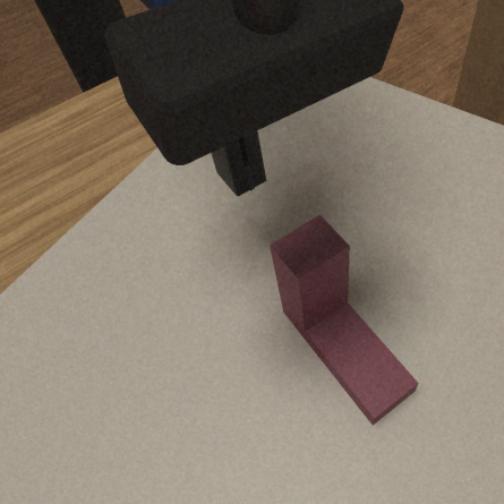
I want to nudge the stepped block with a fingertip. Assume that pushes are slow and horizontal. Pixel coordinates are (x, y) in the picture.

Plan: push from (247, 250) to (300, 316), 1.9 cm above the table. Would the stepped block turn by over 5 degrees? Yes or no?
Yes
